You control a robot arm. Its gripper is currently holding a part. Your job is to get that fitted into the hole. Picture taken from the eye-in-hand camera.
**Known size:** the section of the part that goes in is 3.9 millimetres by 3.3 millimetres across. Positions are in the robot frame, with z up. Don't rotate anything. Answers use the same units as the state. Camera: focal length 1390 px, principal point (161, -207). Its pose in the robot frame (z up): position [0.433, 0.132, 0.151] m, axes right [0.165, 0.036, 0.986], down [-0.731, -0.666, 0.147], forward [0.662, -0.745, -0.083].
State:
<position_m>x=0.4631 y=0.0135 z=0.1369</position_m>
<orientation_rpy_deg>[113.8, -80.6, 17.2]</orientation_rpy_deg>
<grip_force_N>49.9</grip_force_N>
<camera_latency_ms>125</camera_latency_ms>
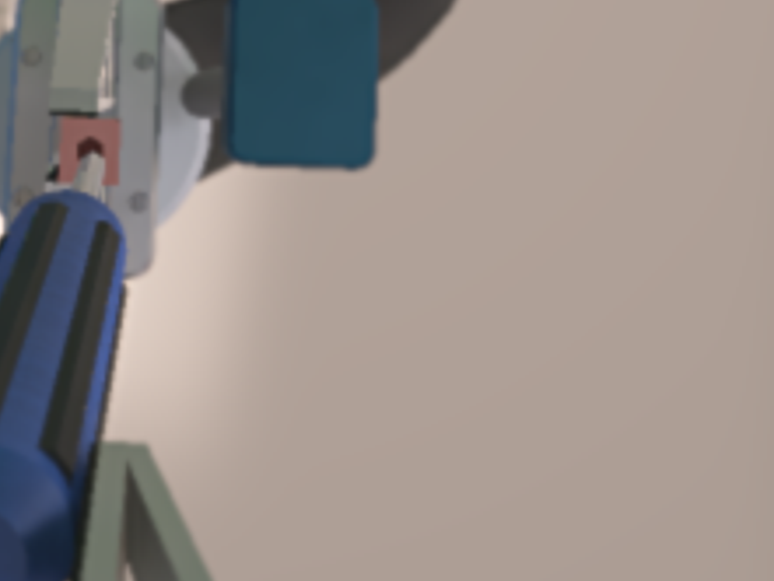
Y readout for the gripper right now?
0.0135 m
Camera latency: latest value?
125 ms
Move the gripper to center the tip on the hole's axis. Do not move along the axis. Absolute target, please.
x=0.4643 y=0.0142 z=0.1361
